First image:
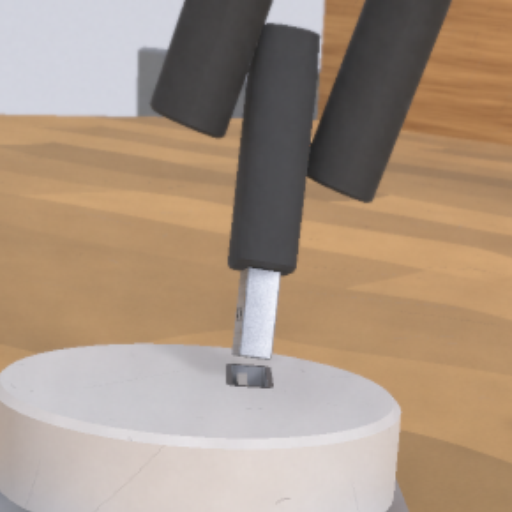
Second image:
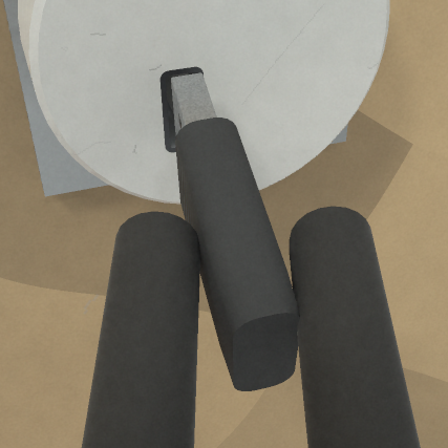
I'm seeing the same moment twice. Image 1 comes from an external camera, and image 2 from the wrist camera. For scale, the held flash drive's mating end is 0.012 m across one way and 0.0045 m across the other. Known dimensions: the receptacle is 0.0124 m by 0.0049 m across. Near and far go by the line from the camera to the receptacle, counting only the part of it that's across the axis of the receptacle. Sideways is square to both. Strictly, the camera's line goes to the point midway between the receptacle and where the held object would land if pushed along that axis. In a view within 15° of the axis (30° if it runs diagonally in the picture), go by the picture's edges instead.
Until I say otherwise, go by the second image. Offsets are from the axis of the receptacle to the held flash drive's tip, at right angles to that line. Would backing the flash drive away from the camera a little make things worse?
No
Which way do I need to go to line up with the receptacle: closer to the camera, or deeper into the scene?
Deeper into the scene.
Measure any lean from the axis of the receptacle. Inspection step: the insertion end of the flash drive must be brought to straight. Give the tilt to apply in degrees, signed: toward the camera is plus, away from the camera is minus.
-9.9°
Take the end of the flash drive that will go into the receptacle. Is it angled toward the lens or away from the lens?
Toward the lens
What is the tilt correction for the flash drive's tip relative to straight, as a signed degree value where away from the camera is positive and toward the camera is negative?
+9.9°
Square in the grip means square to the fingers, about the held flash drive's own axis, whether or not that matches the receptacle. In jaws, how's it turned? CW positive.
+1.8°
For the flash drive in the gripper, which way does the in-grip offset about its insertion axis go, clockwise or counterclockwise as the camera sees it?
clockwise
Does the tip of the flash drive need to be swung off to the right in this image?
No.
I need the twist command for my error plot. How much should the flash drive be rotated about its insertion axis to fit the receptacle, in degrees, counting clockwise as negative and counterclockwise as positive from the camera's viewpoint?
-3.3°
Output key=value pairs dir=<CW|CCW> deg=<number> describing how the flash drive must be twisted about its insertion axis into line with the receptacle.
dir=CW deg=3.3
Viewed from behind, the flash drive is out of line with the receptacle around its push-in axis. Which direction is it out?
Counterclockwise
